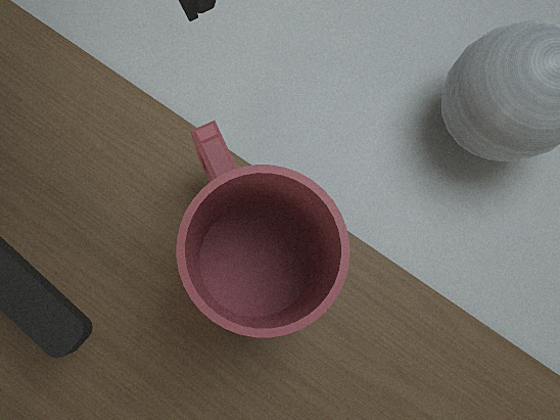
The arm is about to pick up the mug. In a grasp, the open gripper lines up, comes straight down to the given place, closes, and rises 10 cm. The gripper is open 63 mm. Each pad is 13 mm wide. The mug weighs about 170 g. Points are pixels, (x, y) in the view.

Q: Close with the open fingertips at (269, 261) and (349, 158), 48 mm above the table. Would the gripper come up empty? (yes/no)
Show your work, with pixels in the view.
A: Way in: clear.
The fingers overlap it by 30 mm from their tips.
Width at the pads: 5 mm
Once gripped, the pads press on it head-on.
Weight: about 170 g
Center of mass: (252, 245), 32 mm horizontally from the middle of where it's gripped
The pads can hold that.
Answer: no
